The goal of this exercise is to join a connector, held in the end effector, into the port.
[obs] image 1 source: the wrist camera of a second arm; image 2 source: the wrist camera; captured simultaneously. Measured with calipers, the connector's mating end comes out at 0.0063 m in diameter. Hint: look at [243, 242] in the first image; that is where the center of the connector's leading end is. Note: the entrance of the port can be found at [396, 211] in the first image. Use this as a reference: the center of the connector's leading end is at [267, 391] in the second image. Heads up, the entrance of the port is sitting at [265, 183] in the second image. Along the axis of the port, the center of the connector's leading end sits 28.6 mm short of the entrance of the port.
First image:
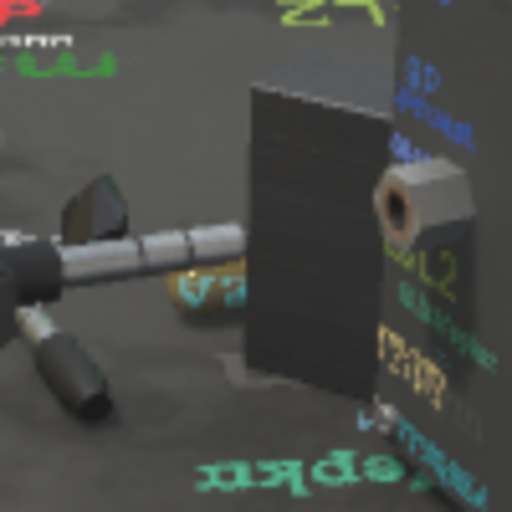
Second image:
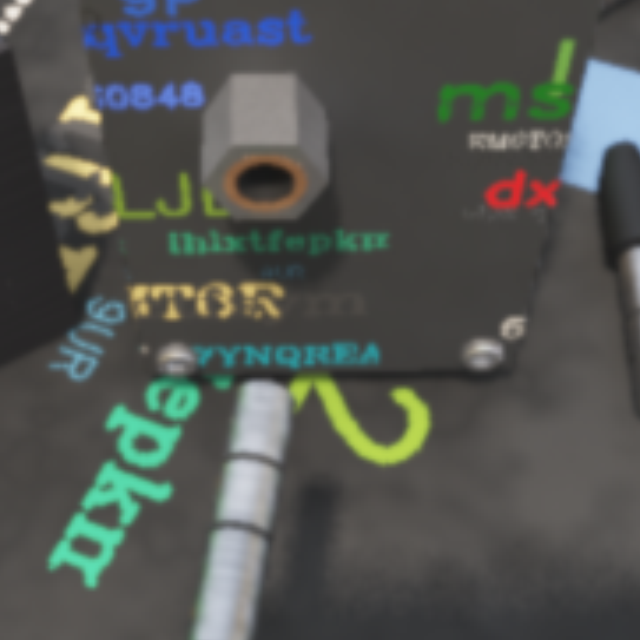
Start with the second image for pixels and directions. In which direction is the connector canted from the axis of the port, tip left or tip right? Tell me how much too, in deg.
10° right

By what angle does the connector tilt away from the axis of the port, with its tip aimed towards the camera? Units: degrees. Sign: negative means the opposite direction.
+1

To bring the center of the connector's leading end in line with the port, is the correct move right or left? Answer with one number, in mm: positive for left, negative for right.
0

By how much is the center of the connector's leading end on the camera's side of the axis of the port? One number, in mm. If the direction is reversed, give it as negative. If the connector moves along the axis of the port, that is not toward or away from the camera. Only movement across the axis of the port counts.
+1
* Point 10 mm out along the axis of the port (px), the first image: [344, 223]
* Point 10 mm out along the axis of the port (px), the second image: [266, 252]
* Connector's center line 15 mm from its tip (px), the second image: [243, 521]
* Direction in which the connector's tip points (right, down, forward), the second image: [0.16, -0.85, 0.50]
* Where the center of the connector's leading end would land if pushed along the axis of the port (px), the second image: [265, 178]
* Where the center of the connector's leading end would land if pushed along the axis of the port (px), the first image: [396, 206]

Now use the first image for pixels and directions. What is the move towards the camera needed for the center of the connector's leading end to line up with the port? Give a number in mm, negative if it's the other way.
0
